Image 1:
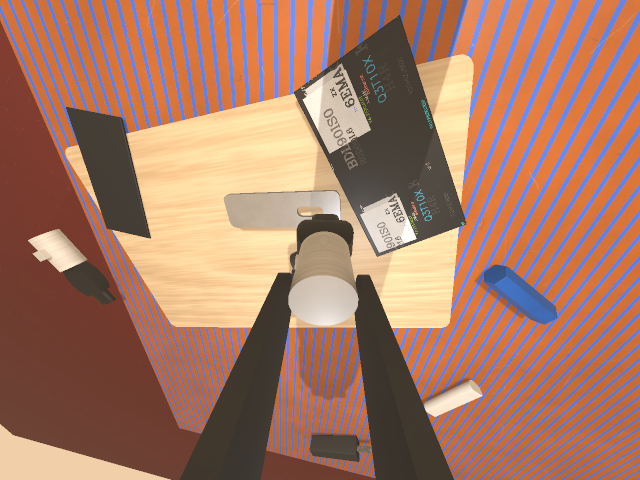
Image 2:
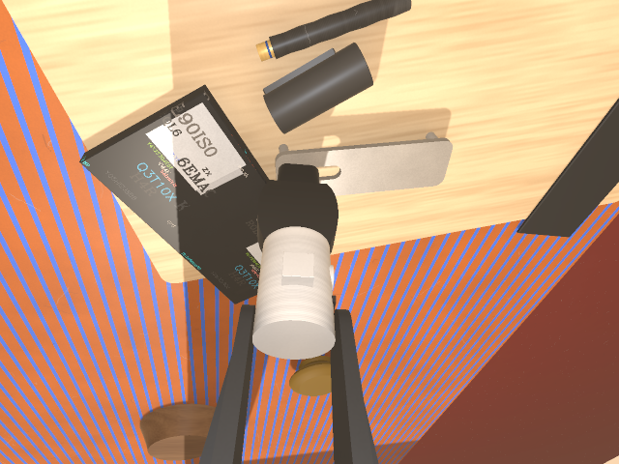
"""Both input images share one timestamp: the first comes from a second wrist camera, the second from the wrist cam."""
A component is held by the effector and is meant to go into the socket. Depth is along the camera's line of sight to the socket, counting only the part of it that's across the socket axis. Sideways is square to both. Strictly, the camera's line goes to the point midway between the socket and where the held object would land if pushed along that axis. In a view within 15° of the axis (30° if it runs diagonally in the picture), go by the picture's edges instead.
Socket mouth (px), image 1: (309, 211)
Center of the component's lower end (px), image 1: (325, 218)
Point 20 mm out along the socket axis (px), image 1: (303, 221)
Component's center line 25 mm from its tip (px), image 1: (325, 231)
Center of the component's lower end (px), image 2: (298, 170)
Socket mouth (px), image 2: (321, 173)
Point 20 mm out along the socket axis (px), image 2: (329, 196)
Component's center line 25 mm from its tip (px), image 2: (297, 202)
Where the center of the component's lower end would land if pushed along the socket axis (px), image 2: (298, 167)
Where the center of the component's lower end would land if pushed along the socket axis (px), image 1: (326, 217)

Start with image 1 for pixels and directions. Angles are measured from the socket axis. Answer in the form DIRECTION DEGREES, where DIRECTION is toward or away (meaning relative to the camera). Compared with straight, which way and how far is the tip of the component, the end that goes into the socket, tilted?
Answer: away 6

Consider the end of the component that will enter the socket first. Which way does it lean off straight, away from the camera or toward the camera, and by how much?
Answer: Away from the camera, 6°

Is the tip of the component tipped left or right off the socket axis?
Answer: Left

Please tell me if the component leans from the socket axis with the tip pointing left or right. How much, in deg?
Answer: 6° left
